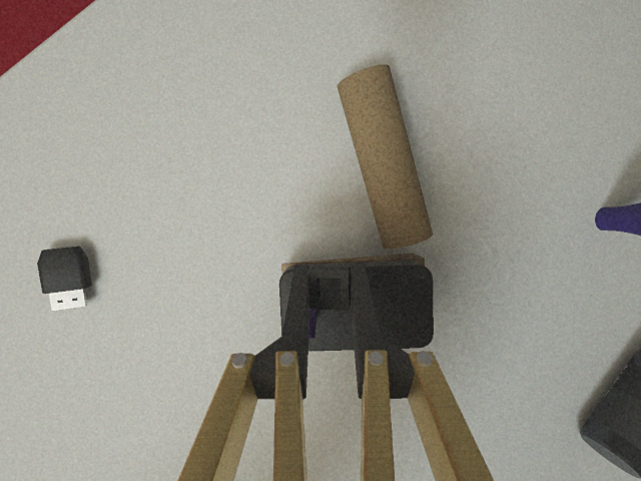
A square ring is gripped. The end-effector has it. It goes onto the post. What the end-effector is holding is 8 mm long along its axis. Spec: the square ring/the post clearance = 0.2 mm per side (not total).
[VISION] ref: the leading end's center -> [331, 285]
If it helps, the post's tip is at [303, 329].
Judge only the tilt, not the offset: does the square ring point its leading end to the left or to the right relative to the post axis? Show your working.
Leading end at [331, 285]
10 mm back along its center line: [327, 290]
If it were straight, that would be at [331, 290]
The difference has a component of 3.9 px to the left
At about 2.45 px/mm, that's 3.9 / 2.45 = 1.6 mm
Its tail end leans asin(1.6 / 10) = 9° that way, so its leading end points to the right
=> Right
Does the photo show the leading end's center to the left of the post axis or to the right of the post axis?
Right
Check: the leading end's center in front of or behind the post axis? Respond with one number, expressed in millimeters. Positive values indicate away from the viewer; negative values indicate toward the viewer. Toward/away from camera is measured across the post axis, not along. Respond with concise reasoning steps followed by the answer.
Leading end at [331, 285], post at [303, 329]
Gap along the axis ≈ 1.5 mm
Pushed straight on, it lands at [331, 284]
Its miss has a component of 47.7 px toward the viewer
Scale that way ≈ 2.2 px/mm
Offset = 47.7 / 2.2 = 21.7 mm
=> -21.7
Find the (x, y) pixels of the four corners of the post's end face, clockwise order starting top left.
[296, 322], [310, 322], [310, 335], [297, 336]
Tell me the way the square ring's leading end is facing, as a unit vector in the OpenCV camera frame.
[0.18, -0.09, 0.98]
